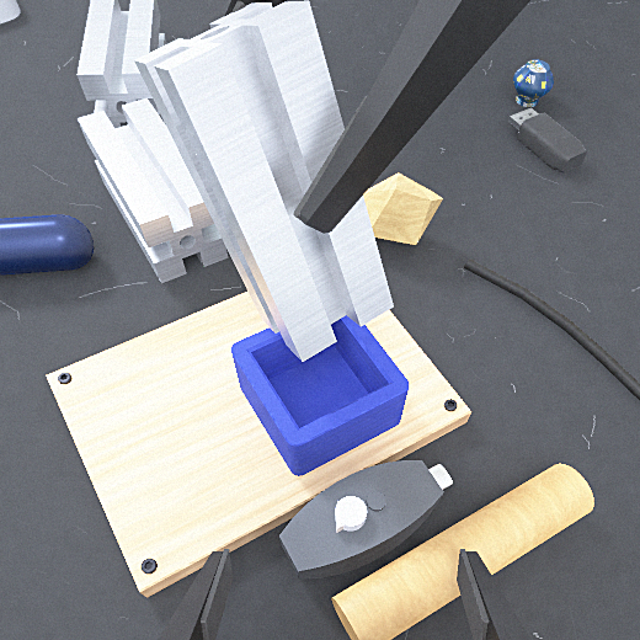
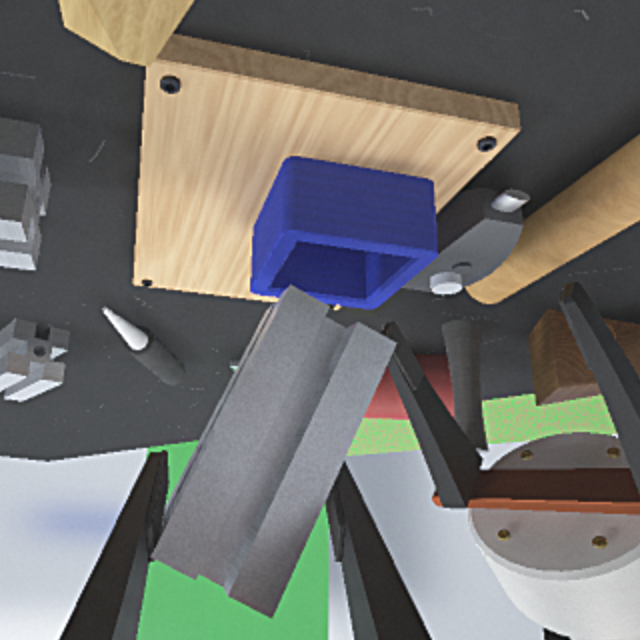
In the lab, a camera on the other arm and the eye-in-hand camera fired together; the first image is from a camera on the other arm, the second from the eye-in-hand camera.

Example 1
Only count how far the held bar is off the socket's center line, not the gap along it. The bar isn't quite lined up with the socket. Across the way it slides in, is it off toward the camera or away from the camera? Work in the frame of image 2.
toward
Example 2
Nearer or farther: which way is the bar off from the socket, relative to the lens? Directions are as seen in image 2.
Nearer
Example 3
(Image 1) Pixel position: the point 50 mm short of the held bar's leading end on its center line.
[254, 134]
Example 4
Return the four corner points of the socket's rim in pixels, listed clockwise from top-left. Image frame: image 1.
[250, 350], [336, 311], [389, 381], [299, 426]
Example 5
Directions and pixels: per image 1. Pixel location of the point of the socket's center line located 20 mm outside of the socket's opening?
[318, 324]
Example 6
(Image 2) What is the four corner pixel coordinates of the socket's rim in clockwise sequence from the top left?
[298, 242], [413, 259], [366, 302], [268, 290]
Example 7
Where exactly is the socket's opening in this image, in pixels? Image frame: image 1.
[319, 365]
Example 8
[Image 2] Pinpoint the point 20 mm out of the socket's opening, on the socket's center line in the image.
[336, 341]
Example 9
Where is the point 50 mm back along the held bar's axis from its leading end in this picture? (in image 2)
[242, 497]
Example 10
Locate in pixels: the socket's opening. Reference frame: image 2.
[336, 275]
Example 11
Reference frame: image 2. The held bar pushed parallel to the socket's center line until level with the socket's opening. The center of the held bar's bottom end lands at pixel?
[326, 267]
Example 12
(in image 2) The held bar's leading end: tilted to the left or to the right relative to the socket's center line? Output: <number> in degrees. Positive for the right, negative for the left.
24
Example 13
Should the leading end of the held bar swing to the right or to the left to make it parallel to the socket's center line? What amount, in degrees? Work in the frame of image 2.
left, 24°
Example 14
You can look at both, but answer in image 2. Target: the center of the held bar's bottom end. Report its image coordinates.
[325, 325]
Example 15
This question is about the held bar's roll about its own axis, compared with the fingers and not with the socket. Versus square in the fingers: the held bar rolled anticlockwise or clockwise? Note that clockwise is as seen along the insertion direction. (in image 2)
clockwise
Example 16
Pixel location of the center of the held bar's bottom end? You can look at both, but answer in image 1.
[324, 313]
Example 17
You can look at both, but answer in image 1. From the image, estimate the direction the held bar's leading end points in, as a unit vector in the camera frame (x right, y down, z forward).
[0.29, 0.65, 0.70]
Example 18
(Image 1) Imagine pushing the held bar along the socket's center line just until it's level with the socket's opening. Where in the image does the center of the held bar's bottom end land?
[324, 349]
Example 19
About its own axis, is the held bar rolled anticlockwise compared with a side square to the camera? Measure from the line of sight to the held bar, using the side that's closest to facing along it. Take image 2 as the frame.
no
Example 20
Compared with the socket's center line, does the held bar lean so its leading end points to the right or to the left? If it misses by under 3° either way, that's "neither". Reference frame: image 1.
right
